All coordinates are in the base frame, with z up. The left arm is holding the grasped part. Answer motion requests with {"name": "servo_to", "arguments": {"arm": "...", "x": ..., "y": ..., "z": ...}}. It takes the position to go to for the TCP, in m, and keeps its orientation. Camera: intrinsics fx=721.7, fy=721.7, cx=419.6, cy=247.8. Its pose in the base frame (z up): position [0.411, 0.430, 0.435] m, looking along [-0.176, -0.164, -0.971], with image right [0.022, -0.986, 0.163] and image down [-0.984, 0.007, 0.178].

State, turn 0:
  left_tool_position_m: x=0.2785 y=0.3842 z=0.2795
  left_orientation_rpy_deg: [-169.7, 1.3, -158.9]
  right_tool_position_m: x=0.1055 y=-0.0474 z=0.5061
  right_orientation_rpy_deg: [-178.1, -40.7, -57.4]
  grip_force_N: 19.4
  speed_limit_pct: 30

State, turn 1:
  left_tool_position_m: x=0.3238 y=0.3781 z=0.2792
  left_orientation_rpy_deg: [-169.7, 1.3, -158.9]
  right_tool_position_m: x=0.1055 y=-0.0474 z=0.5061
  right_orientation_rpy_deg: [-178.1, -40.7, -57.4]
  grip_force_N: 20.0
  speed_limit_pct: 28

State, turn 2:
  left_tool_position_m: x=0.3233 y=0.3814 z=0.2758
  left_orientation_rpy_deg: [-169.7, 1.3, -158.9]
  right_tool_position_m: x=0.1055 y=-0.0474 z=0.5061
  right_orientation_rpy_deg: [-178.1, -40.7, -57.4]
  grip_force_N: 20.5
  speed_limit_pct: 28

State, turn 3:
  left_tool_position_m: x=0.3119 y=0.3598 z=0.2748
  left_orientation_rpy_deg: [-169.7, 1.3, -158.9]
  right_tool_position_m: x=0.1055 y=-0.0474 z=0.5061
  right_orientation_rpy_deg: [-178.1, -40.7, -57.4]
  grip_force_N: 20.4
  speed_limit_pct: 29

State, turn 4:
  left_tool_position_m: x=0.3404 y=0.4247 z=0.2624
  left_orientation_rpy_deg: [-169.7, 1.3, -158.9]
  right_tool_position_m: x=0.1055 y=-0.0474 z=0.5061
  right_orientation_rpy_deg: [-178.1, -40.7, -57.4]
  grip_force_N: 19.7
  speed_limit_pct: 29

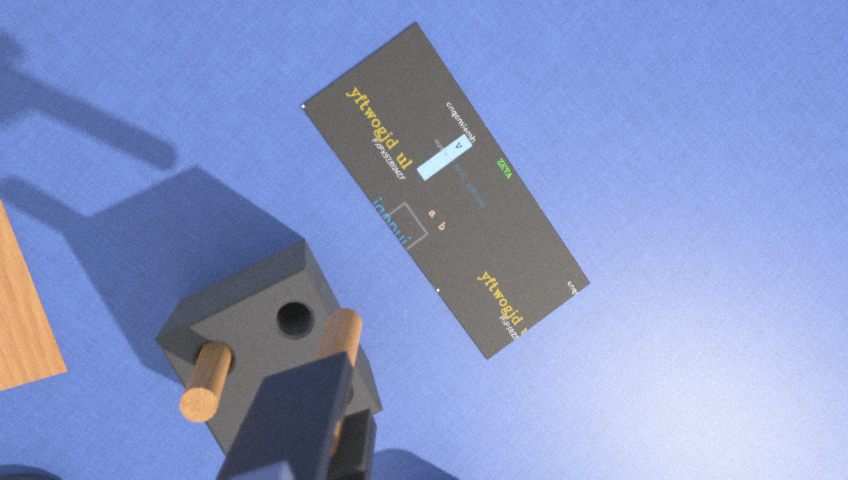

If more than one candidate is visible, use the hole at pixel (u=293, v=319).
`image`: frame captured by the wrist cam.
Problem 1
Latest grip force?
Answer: 19.7 N

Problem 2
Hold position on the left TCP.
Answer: {"name": "servo_to", "arguments": {"arm": "left", "x": 0.3404, "y": 0.4247, "z": 0.2624}}

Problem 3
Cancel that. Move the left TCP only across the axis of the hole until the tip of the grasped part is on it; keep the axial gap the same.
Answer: {"name": "servo_to", "arguments": {"arm": "left", "x": 0.3341, "y": 0.4412, "z": 0.2624}}
